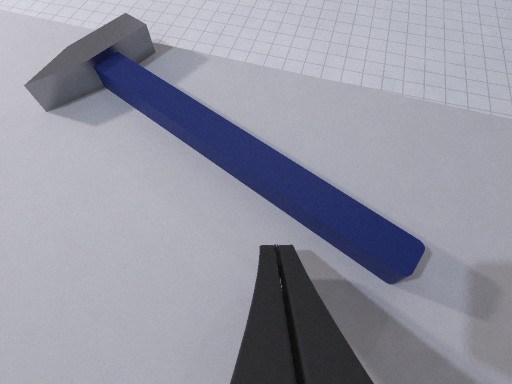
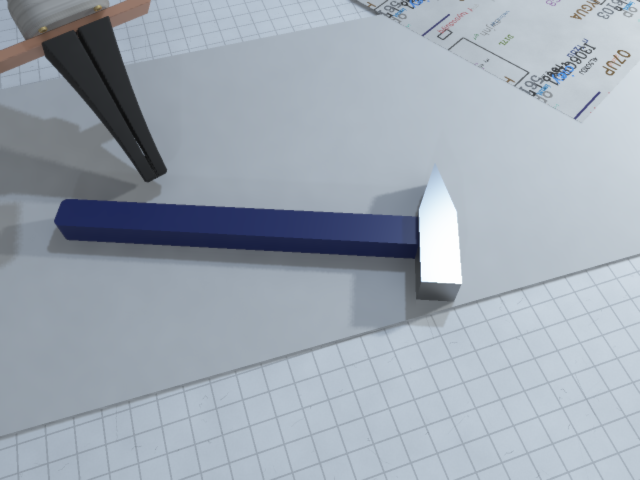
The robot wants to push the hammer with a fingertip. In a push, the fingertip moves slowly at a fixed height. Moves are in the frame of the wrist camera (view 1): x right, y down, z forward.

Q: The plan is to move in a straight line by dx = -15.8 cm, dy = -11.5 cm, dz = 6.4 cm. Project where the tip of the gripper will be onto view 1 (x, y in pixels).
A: (40, 65)

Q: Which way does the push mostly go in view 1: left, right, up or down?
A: left

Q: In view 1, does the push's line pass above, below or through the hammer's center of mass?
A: Below it

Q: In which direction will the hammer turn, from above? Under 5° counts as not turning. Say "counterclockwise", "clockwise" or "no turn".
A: clockwise
